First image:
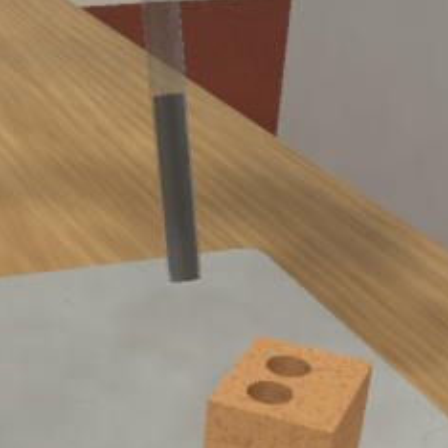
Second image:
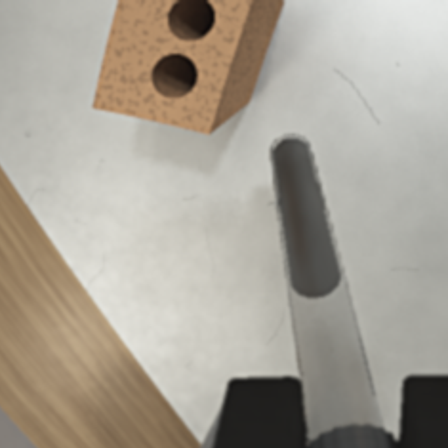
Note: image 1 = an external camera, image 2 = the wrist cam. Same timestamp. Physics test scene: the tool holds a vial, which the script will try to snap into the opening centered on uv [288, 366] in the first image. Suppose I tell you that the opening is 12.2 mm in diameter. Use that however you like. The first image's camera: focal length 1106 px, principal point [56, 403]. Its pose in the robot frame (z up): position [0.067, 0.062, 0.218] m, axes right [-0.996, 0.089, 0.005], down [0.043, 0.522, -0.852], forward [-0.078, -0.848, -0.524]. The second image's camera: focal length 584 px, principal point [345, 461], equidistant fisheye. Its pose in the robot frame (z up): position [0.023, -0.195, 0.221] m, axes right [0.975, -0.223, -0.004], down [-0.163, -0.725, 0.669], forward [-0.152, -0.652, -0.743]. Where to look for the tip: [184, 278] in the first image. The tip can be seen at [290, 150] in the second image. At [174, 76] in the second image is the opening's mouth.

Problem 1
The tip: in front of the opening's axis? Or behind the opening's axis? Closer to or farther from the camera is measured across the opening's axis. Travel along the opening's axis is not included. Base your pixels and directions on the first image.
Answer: Behind
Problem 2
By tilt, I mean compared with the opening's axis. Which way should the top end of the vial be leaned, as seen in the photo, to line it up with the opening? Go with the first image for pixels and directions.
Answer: Right
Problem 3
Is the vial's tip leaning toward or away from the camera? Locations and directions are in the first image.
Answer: It's leaning toward the camera.
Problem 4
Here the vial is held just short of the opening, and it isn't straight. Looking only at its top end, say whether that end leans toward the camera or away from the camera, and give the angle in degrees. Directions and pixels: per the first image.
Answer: Away from the camera, 13°
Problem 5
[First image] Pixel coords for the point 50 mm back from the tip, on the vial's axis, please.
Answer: [168, 97]
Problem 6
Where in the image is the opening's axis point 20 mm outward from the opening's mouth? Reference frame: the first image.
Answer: [296, 300]
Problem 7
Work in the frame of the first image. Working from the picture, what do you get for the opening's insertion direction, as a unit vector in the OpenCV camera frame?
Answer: [0.00, 0.85, 0.52]
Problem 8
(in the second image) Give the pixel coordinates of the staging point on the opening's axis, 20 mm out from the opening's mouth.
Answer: [150, 84]
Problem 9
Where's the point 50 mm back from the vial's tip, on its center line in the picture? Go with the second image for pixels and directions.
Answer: [315, 276]
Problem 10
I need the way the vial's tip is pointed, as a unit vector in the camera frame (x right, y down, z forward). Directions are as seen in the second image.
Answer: [-0.15, -0.81, 0.56]
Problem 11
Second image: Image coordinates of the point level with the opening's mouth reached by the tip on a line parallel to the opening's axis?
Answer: [295, 139]
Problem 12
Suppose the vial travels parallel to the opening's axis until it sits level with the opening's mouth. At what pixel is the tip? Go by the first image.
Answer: [181, 326]
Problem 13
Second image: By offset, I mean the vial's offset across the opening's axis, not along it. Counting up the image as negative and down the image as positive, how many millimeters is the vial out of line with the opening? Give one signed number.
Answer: +19.3 mm
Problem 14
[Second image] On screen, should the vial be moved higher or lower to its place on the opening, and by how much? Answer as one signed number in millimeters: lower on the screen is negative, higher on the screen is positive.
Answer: +19.3 mm
